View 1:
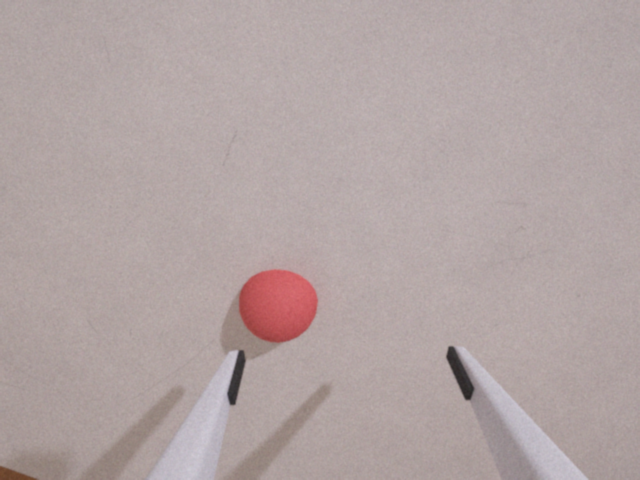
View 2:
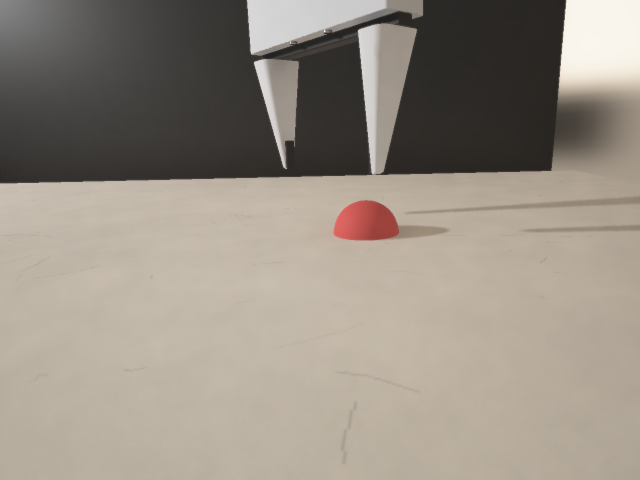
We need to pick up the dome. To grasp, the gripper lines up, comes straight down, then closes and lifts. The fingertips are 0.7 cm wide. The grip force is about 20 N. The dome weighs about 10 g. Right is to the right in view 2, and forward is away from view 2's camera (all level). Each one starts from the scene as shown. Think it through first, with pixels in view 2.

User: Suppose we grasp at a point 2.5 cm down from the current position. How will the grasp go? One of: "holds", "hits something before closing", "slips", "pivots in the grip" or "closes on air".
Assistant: Open fingertips: (293, 202) and (372, 216)
Their height above the table: 1.2 cm
Way in: a finger hits the dome at (376, 207).
Answer: hits something before closing

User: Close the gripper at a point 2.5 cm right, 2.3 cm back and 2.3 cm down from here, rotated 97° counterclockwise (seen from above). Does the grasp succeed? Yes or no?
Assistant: Open fingertips: (324, 221) and (408, 201)
Their height above the table: 1.4 cm
Way in: clear.
The fingers overlap it by 0.6 cm from their tips.
They meet a corner or a slope.
That's too steep for friction to hold.
Answer: No
